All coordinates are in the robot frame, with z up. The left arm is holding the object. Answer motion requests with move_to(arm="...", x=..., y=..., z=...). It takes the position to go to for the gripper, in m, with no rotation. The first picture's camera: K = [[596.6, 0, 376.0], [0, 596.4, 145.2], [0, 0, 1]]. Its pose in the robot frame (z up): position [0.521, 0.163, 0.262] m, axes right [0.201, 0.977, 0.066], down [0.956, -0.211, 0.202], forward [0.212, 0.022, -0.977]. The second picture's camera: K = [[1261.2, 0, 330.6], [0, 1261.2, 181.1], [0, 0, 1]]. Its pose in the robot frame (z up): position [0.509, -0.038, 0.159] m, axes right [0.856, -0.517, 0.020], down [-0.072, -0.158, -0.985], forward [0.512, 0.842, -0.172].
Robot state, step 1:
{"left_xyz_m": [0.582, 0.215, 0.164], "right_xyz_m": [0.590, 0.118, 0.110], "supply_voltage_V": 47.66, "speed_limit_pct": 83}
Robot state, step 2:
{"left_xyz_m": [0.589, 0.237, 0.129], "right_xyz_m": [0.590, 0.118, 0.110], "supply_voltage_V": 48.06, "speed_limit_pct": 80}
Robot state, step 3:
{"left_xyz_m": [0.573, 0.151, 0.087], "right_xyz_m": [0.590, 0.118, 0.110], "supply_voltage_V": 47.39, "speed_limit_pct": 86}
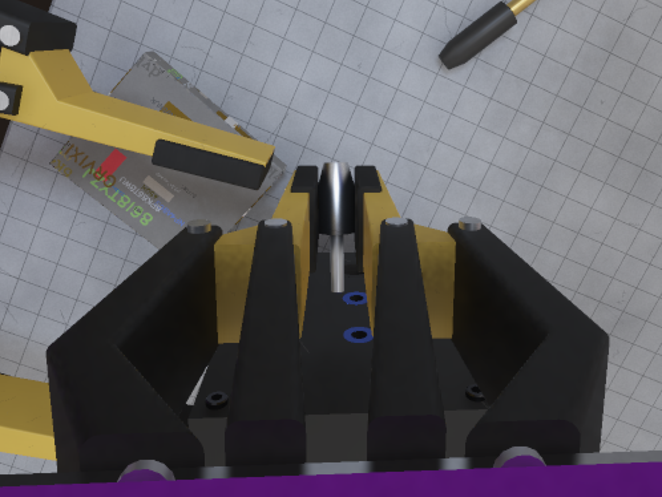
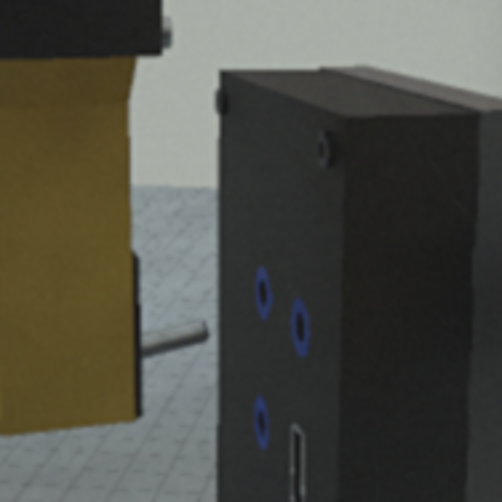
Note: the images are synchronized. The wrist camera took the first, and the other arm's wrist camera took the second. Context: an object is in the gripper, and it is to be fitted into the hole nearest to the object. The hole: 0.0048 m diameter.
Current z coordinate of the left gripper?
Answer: 0.087 m

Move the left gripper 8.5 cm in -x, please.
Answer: move_to(arm="left", x=0.488, y=0.151, z=0.087)

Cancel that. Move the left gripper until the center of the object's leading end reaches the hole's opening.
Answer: move_to(arm="left", x=0.586, y=0.155, z=0.091)
